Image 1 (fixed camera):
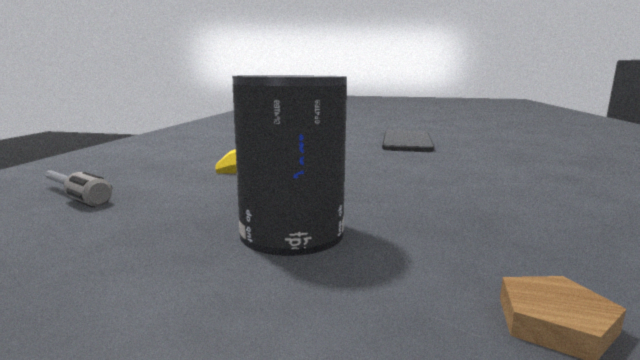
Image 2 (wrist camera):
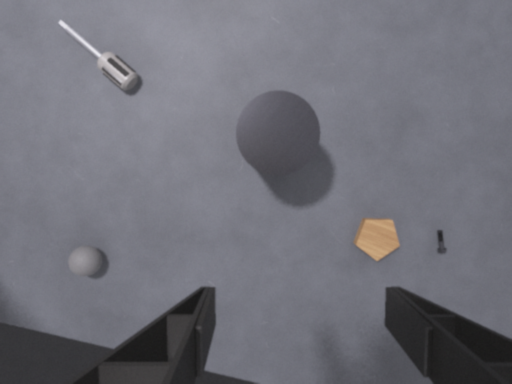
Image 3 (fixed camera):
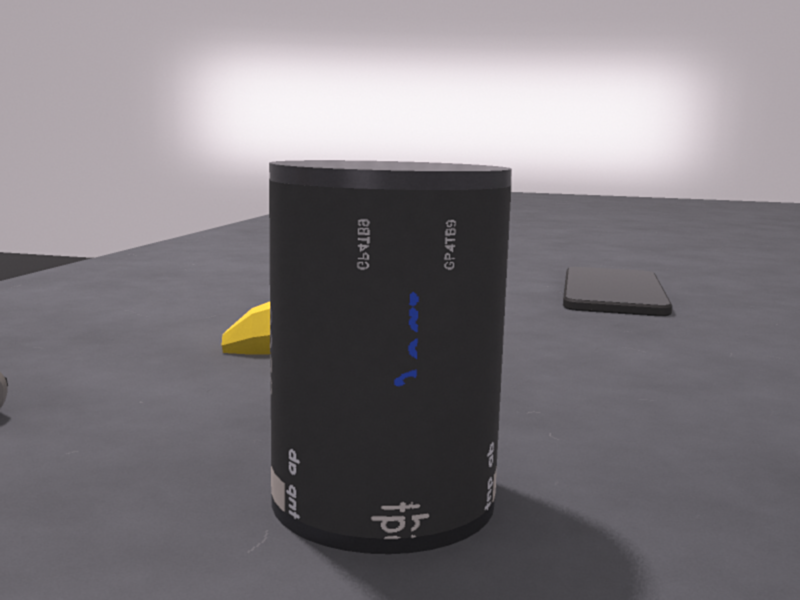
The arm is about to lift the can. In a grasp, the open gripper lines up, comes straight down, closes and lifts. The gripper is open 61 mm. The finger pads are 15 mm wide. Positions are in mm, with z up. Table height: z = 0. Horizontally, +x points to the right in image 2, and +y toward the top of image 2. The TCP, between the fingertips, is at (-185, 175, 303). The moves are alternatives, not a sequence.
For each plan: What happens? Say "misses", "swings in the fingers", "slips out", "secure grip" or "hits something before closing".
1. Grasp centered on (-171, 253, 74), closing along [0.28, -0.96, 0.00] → hits something before closing
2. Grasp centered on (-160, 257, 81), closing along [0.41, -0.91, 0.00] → hits something before closing
